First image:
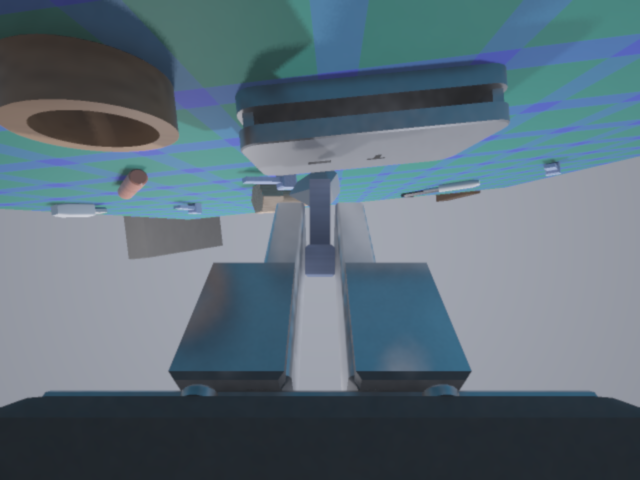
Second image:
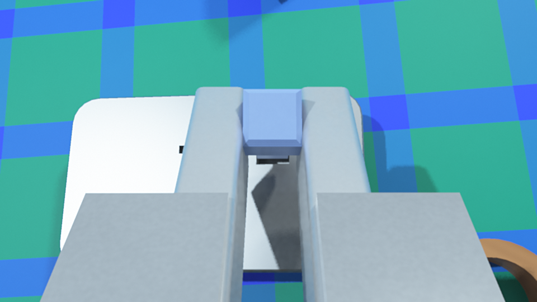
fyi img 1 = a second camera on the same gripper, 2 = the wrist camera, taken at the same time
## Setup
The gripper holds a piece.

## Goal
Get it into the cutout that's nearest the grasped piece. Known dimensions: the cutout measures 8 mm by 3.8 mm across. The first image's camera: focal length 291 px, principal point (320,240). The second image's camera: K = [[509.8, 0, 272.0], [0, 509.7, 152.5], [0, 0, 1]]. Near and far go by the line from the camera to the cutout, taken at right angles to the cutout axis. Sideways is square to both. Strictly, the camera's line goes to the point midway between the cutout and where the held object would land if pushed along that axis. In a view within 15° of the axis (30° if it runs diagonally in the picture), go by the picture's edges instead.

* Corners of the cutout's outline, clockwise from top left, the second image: (256,149), (289,148), (289,163), (256,164)
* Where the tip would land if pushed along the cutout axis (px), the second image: (274,158)
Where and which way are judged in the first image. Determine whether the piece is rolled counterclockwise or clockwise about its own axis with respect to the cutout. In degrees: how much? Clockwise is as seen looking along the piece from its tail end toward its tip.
0.0°
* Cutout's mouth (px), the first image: (319,162)
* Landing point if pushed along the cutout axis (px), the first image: (318,162)
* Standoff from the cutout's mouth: 6.1 mm
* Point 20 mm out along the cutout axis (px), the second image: (263,132)
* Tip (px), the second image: (272,152)
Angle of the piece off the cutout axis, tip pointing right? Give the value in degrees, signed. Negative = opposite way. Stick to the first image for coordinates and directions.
5.4
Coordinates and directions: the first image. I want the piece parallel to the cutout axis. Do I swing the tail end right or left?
Right
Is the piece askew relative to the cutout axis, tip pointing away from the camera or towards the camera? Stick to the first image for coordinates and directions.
Away
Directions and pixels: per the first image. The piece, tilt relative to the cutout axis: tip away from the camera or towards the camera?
Away
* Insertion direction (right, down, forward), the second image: [0.10, 0.25, 0.96]
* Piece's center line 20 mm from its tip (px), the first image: (319,236)
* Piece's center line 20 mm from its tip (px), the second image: (272,133)
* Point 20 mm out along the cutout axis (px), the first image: (325,219)
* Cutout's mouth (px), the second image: (272,156)
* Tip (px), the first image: (319,179)
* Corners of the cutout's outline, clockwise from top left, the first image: (308,162), (331,160), (330,162), (308,164)
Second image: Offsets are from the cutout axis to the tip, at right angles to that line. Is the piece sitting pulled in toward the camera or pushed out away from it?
Pulled in toward the camera, 0.7 mm.
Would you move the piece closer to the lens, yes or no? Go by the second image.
No
